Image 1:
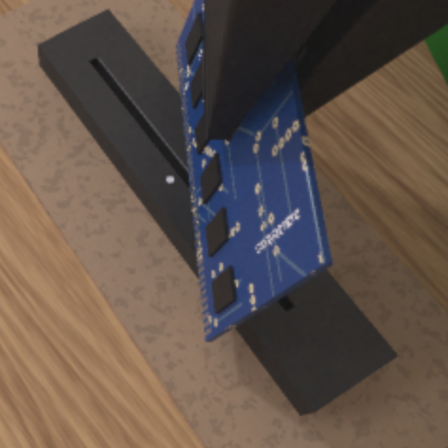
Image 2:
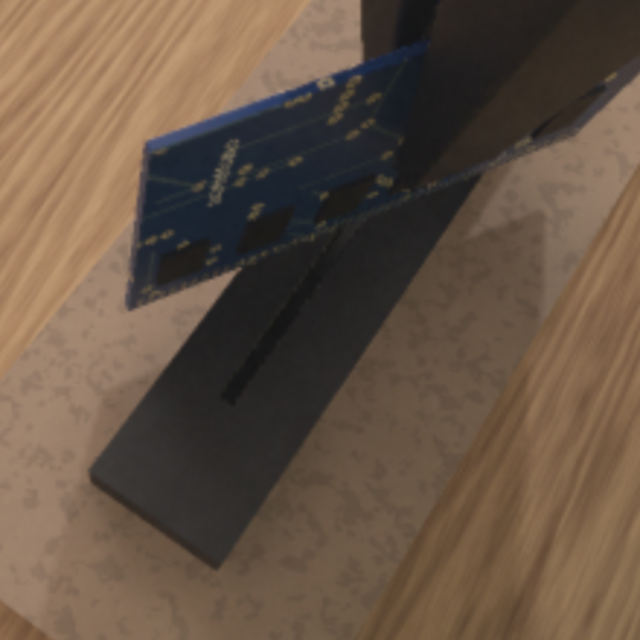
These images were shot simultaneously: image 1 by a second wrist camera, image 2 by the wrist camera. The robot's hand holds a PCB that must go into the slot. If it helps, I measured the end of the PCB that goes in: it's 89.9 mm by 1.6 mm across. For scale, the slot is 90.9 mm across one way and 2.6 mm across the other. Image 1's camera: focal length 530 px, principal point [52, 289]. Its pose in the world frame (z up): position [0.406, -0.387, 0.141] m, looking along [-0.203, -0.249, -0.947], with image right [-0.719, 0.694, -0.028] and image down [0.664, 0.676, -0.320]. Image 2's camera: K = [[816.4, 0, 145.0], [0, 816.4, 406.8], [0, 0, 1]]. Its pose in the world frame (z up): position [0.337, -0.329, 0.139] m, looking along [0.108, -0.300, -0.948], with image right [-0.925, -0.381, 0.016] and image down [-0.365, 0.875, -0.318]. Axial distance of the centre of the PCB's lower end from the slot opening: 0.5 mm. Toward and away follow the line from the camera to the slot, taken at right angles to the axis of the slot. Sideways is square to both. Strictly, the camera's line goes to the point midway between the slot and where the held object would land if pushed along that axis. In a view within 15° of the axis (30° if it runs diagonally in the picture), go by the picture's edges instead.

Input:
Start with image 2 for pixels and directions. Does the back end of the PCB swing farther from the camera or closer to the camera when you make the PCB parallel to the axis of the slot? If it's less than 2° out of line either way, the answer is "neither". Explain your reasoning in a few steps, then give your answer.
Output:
If it were straight, the PCB would be seen about 35° from end-on
It's seen about 32° from end-on
Its back end leans 35 - 32 = 3° closer to the camera, so its leading end points farther from the camera
So: farther
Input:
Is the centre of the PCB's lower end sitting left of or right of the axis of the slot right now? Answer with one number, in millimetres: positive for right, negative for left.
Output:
-0.2
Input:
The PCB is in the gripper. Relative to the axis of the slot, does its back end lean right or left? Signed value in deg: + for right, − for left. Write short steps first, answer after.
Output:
Leading end at [358, 216]
10 mm back along its center line: [378, 189]
If it were straight, that would be at [374, 184]
The difference has a component of 5.5 px right
At about 6.1 px/mm, that's 5.5 / 6.1 = 0.9 mm
Its back end leans asin(0.9 / 10) = 5° that way, so its leading end points left
So: 5
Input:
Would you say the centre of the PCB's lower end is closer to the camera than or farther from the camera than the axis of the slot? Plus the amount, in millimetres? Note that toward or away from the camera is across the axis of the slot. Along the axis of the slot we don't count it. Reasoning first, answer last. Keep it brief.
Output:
Image 2: leading end at [358, 216], slot at [365, 205]
Image 1: leading end at [191, 179], slot at [183, 172]
Let g be the gap along the axis, d the offset away from image 2's camera, and s the offset to the right in image 2
s ≈ -0.2 mm
In image 2 it looks -2.3 mm out along the axis: 0.58 g + 0.81 d = -2.3
In image 1 it looks 2.7 mm across the axis (right is positive): -0.88 d + 0.47 s = 2.7
Solving: g = 0.5 mm, d = -3.2 mm
So: closer, 3.2 mm
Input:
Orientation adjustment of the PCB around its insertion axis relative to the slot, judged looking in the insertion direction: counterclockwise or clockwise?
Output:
counterclockwise
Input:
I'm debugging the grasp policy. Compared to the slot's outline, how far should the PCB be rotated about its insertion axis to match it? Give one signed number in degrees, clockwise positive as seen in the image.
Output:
-31°
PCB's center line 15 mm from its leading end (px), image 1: [211, 147]
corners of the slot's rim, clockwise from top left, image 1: [92, 64], [99, 60], [291, 301], [283, 306]
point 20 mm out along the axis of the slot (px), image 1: [200, 128]
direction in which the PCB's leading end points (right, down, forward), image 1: [-0.08, 0.33, 0.94]
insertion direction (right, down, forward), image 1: [0.03, 0.32, 0.95]
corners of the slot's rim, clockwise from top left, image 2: [474, 41], [486, 47], [236, 398], [223, 389]
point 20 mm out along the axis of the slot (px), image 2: [400, 134]
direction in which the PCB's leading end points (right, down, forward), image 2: [-0.07, 0.22, 0.97]
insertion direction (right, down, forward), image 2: [-0.02, 0.32, 0.95]
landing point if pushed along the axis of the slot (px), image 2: [357, 218]
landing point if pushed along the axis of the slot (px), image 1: [191, 180]
